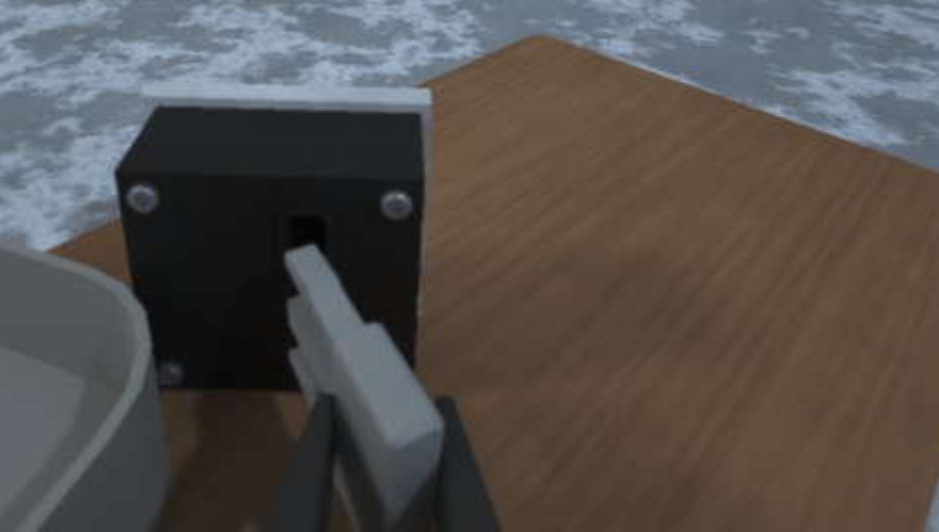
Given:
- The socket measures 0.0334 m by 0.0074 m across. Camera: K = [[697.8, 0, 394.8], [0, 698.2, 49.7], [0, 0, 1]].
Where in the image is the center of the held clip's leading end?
(302, 304)

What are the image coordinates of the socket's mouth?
(308, 281)

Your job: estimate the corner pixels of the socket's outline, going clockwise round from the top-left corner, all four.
(288, 215), (325, 216), (327, 341), (293, 340)

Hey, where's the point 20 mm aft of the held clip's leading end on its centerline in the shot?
(343, 381)

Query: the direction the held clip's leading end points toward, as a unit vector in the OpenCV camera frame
[-0.47, -0.39, 0.79]

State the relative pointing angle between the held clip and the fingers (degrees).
29

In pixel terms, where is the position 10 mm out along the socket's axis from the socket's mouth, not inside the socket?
(302, 317)

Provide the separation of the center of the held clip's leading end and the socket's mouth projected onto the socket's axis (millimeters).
6.5

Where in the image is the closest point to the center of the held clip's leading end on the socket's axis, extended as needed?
(304, 304)

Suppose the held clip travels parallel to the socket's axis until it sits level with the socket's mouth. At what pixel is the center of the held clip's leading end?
(305, 281)

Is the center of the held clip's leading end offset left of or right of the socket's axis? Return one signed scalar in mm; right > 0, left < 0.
-0.5

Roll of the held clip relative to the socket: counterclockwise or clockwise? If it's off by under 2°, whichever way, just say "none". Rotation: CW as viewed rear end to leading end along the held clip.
none

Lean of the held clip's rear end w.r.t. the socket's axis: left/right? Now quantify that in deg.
28° right

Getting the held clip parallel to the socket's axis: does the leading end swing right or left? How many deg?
28° right

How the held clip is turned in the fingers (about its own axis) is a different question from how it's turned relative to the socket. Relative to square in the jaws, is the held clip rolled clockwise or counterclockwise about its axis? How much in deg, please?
0°
